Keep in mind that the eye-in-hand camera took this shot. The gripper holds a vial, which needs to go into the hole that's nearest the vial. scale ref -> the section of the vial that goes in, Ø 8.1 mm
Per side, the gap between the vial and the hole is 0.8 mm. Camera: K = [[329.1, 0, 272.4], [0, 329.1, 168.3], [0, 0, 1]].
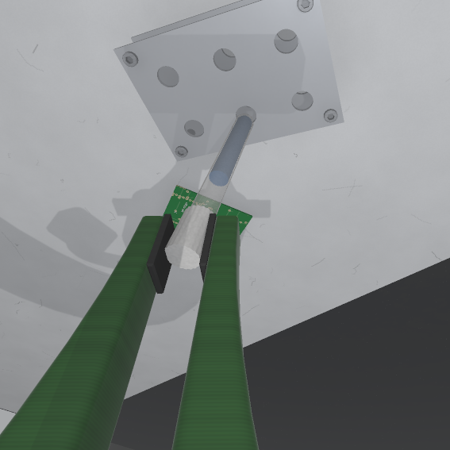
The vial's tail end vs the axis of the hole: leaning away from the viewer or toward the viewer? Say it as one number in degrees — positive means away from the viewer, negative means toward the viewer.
2
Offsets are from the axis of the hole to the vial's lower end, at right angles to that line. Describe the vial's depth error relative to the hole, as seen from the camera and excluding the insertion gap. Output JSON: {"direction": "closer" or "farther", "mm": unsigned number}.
{"direction": "closer", "mm": 2.4}
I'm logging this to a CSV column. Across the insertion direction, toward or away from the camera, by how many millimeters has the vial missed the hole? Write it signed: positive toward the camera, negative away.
2.4
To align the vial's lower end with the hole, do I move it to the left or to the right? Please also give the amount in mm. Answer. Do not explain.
Left, 0.2 mm
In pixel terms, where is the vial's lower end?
x=245, y=120
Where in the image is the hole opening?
x=246, y=115
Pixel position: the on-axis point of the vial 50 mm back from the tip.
x=211, y=193
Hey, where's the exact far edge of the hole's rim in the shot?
x=243, y=124
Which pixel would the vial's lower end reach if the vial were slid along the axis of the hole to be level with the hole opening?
x=247, y=111
